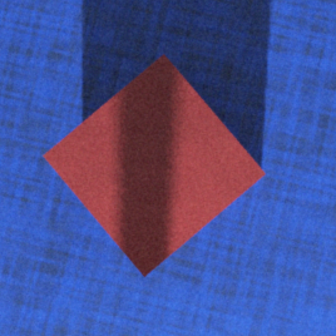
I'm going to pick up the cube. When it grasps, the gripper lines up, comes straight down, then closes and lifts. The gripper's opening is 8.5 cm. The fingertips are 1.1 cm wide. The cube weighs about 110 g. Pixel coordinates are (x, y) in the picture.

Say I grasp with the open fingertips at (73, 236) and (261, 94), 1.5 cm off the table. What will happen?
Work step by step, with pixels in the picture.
Way in: clear.
The fingers overlap it by 3.4 cm from their tips.
Width at the pads: 4.9 cm
Once gripped, the pads press on it head-on.
Weight: about 110 g
Center of mass: (164, 164), 0.1 cm horizontally from the middle of where it's gripped
The pads can hold that.
Answer: It's held firmly, and lifts cleanly.
